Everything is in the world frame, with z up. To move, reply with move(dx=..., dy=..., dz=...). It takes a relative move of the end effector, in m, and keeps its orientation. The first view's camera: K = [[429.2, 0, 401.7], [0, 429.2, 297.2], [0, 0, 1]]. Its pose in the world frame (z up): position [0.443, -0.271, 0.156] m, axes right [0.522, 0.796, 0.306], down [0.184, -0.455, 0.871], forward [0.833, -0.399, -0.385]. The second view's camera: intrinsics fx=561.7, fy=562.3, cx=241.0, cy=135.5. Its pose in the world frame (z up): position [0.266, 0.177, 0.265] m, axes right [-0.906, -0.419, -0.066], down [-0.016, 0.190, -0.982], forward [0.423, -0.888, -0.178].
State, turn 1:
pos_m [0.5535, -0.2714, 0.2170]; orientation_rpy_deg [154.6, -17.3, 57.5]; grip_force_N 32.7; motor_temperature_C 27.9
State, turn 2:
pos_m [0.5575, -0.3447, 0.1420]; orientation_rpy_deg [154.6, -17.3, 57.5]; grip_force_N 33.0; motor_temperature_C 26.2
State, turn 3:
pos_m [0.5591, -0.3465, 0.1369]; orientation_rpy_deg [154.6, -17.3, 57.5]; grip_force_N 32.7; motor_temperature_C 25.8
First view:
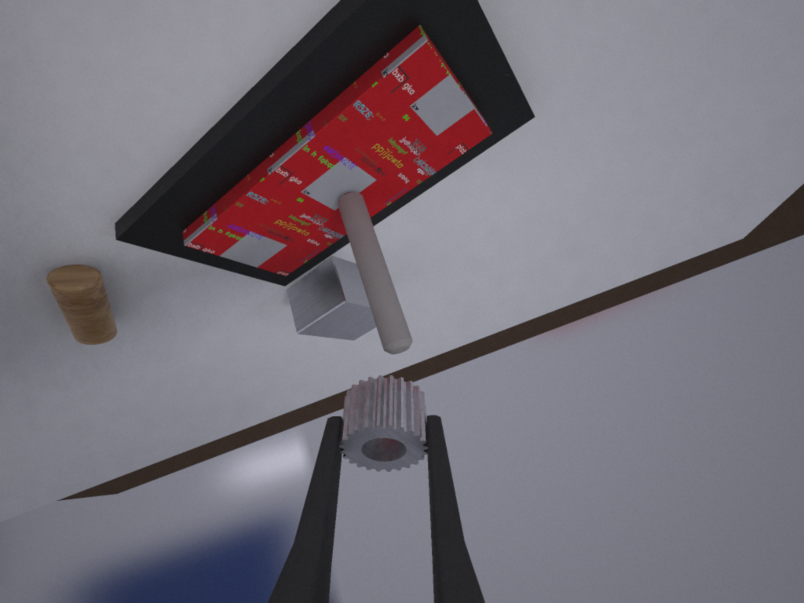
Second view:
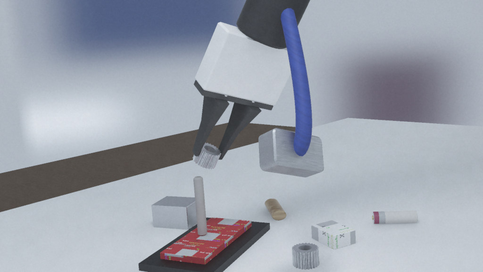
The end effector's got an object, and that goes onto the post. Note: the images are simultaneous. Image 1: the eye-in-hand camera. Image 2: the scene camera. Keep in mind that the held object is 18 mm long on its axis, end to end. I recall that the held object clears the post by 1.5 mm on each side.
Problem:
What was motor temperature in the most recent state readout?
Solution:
25.8 C
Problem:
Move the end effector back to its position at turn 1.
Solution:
move(dx=-0.0056, dy=0.0751, dz=0.0801)
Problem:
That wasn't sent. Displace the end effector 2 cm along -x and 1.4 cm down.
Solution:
move(dx=-0.0200, dy=0.0000, dz=-0.0140)
